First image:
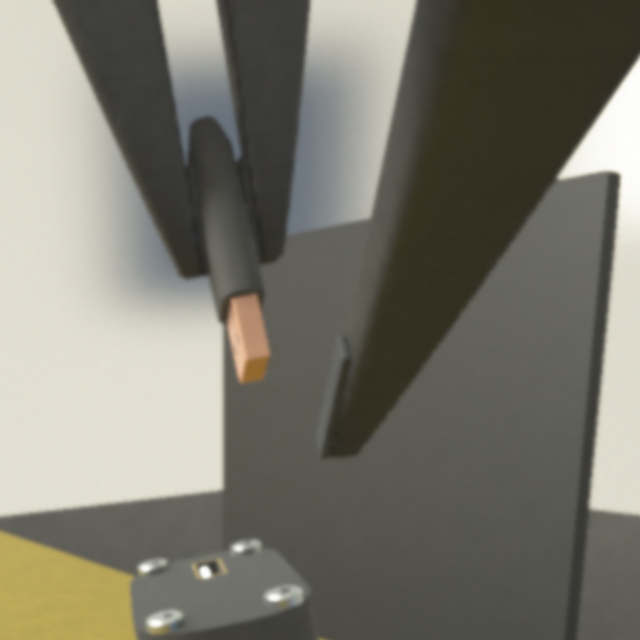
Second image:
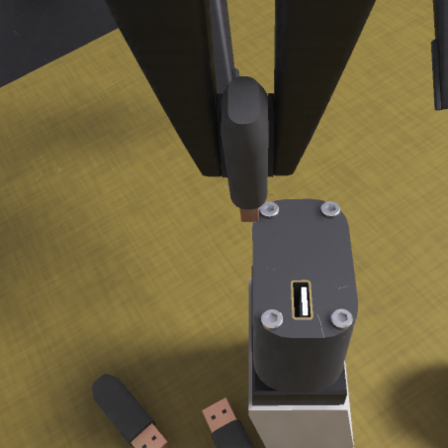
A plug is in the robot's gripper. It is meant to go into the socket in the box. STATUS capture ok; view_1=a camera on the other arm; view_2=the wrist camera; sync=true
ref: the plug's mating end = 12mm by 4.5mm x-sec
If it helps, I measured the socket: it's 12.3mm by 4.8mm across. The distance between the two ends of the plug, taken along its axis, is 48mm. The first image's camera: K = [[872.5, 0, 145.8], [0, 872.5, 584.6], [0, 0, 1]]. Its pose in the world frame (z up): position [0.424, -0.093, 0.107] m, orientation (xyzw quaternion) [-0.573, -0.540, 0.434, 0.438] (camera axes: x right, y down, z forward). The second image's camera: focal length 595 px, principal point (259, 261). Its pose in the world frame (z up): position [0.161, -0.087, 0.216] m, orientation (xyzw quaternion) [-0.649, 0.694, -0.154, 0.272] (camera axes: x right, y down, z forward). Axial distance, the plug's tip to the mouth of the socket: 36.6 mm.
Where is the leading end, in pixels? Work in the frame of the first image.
(254, 370)

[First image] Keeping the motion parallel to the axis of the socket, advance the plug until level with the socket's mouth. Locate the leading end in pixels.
(287, 560)

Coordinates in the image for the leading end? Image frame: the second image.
(249, 199)

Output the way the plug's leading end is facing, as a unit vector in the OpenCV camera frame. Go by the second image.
[0.01, 0.25, 0.97]

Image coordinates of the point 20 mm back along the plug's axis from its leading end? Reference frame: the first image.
(232, 269)

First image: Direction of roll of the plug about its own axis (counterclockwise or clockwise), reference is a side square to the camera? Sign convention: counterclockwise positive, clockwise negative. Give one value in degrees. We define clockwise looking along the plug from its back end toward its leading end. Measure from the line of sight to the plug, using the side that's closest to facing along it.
9

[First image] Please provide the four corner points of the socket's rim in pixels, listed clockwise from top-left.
(194, 564), (217, 559), (224, 572), (200, 578)

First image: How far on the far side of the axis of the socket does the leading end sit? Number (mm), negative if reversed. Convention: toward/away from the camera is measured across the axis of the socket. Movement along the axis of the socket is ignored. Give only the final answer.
-5.2

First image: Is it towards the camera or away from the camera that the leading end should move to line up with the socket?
Away

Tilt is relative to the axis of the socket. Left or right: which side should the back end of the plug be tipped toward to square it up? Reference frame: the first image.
Right

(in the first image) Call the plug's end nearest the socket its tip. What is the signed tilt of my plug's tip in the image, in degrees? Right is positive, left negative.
2°

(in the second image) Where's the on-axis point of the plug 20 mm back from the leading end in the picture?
(247, 166)

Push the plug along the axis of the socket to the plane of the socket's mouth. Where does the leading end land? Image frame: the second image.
(251, 280)

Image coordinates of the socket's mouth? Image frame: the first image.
(209, 568)

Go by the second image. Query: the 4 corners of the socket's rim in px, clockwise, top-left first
(292, 282), (308, 282), (311, 317), (294, 317)

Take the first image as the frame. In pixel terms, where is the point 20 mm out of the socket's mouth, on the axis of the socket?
(190, 471)

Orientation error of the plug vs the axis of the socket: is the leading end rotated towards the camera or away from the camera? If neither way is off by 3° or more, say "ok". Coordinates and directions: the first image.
Towards

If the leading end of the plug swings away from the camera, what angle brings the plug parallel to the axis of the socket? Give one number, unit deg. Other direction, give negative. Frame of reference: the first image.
21

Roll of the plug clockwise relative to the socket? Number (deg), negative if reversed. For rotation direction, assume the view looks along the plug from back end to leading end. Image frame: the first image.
0

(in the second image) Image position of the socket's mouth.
(301, 299)

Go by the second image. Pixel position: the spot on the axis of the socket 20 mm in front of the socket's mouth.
(306, 259)

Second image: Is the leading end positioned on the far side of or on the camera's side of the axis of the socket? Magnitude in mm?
5.9 mm to the far side

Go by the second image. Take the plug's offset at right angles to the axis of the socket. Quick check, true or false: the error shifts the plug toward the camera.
False

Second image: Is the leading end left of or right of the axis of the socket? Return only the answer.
Left

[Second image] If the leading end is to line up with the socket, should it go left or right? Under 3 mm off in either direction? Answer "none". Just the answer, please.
Right
